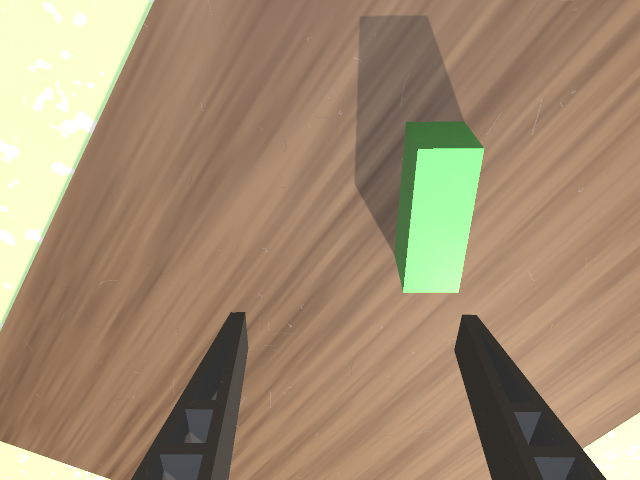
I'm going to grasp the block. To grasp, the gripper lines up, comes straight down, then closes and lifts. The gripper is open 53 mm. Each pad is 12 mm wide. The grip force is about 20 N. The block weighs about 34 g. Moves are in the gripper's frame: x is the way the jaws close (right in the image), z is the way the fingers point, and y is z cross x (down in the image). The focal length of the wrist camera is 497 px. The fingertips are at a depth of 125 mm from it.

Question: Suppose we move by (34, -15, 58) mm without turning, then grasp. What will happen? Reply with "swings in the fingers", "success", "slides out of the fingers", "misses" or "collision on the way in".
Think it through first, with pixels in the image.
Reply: Open fingertips: (366, 177) and (524, 179)
Their height above the table: 36 mm
Way in: clear.
Between the pads: nothing. They close 8 mm short of it.
Answer: misses

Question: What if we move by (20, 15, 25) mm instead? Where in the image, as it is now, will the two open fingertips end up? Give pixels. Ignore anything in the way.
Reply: (323, 311) and (494, 313)

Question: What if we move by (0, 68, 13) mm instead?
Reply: (263, 452) and (416, 453)
